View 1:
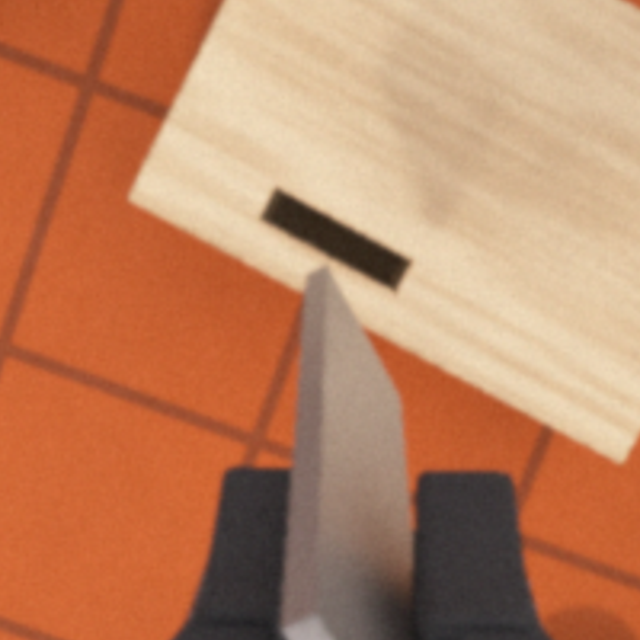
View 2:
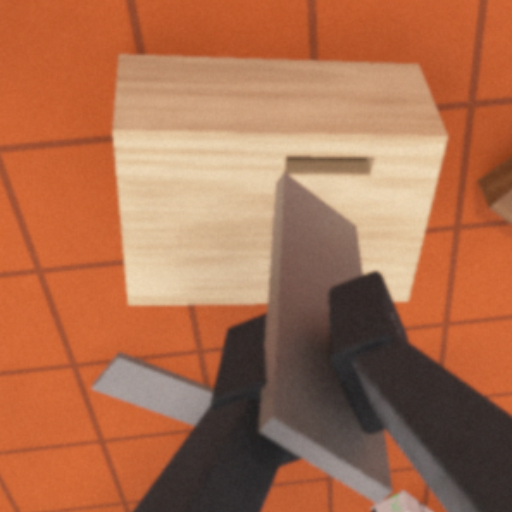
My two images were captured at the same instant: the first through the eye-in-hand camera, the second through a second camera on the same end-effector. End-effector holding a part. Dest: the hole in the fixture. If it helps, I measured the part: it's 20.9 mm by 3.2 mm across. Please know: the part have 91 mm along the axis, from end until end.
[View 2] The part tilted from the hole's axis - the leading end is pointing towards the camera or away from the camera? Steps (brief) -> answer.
If it were straight, the part would be seen about 38° from end-on
It's seen about 22° from end-on
Its rear end leans 38 - 22 = 16° towards the camera, so its leading end points away from the camera
So: away
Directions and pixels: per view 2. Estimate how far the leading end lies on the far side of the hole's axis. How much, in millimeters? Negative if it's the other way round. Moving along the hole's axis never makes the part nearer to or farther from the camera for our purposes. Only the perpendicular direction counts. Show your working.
Leading end at (316, 204), hole at (329, 166)
Gap along the axis ≈ 29.6 mm
Pushed straight in, it lands at (302, 132)
Its miss has a component of 38.9 px towards the camera
Scale that way ≈ 3.32 px/mm
Offset = 38.9 / 3.32 = 11.7 mm
So: -11.7
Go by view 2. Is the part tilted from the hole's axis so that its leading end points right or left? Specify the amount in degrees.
3° right
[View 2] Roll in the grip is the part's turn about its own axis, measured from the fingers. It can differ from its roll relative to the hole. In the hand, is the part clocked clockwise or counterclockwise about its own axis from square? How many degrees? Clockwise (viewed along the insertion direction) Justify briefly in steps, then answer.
Across its leading end, its midline runs from (280, 176) to (351, 230)
Square in the fingers, that would run from (298, 163) to (334, 242)
So it's rolled about 28° counterclockwise
So: 28° counterclockwise
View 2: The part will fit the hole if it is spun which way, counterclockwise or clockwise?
counterclockwise
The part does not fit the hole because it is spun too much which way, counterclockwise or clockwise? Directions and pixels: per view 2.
clockwise
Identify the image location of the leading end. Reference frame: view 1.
(353, 336)
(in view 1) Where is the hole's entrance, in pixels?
(335, 239)
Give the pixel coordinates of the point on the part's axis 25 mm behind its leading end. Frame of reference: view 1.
(355, 408)
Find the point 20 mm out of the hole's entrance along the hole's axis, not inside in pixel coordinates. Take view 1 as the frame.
(335, 240)
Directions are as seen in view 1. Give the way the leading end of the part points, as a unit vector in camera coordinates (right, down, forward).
[0.01, -0.46, 0.89]
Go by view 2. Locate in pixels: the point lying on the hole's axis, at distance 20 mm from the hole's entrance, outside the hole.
(340, 213)
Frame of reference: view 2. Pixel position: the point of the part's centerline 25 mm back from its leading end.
(318, 251)
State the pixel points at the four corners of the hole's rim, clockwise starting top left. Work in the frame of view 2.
(286, 156), (374, 157), (371, 175), (284, 174)
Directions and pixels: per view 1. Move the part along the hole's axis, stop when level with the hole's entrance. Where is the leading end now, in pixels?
(351, 324)
